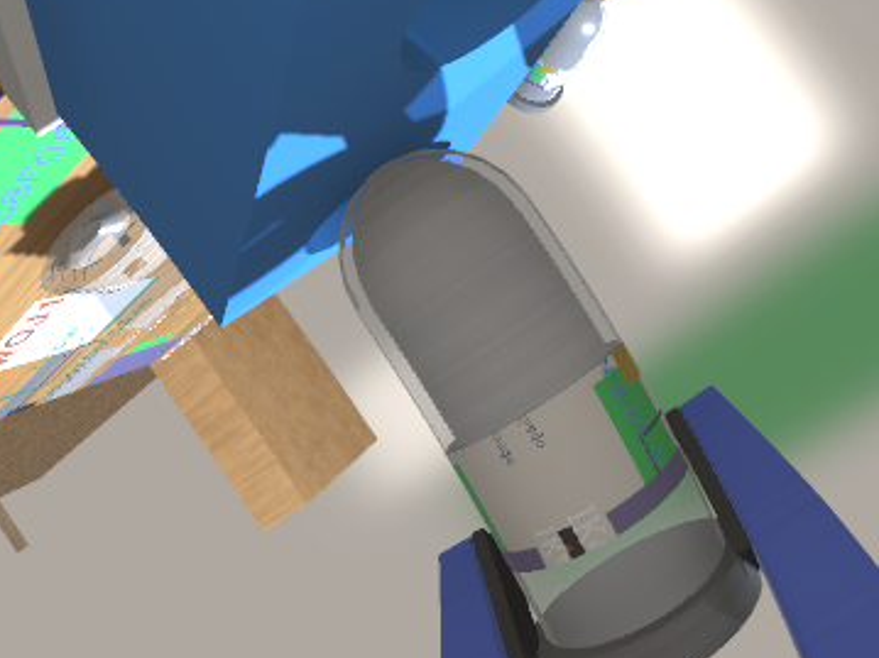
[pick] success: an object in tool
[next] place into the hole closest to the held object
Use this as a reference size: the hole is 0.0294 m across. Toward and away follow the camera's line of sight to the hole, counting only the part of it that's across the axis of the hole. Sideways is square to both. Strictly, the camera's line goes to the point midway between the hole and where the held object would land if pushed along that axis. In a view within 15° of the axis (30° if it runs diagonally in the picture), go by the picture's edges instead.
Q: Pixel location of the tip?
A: [382, 171]
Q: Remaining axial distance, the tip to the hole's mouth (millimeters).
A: 0.3 mm
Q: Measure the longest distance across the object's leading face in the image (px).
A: 40
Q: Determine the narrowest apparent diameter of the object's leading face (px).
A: 9
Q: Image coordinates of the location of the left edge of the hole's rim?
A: [307, 253]
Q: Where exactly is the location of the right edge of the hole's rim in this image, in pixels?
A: [450, 143]
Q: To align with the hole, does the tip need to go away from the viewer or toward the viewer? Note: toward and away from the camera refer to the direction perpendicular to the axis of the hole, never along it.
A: Away
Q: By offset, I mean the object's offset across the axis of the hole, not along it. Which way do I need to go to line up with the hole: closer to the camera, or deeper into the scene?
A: Deeper into the scene.
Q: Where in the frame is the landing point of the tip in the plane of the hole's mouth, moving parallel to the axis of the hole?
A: [381, 169]
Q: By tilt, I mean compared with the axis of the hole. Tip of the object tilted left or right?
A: Right
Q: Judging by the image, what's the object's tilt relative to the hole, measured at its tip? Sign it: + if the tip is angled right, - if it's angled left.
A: 2°
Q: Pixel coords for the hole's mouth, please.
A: [378, 198]
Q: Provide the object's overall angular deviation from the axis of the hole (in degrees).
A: 2
